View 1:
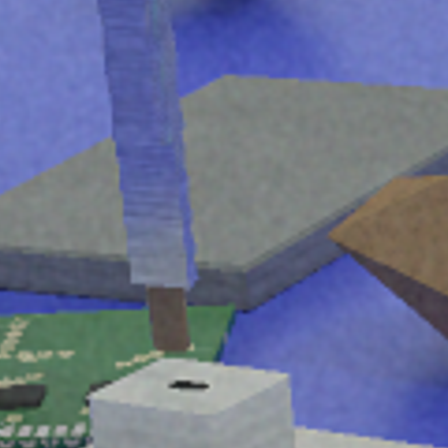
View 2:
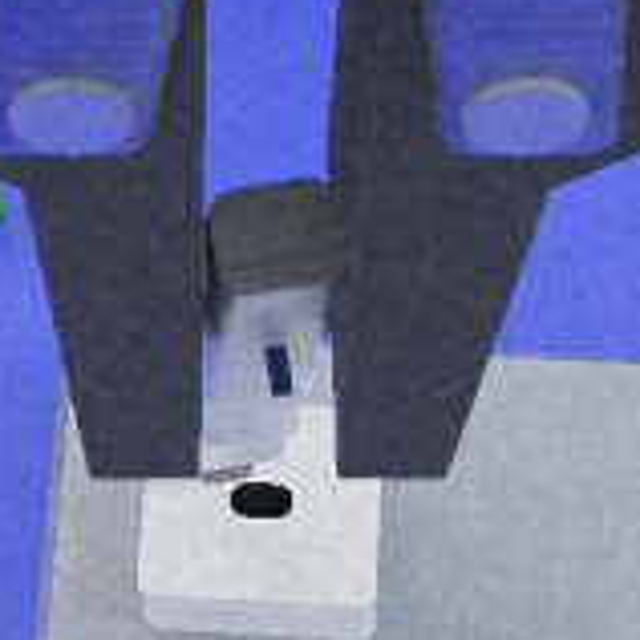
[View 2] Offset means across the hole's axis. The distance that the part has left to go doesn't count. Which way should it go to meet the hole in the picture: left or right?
Right

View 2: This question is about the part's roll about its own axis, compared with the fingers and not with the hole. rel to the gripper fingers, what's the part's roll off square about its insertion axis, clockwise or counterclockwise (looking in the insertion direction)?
counterclockwise

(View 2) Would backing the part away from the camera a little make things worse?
Yes

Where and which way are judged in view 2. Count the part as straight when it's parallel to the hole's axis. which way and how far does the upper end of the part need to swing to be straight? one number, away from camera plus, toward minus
+9°

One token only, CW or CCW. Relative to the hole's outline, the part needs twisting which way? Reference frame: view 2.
CW

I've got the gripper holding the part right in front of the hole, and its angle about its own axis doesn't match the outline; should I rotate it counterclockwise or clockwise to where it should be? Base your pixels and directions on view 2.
Rotate it 14° clockwise.

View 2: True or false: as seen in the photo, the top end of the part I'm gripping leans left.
False

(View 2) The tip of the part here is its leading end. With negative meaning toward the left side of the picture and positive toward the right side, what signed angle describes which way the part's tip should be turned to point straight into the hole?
+4°
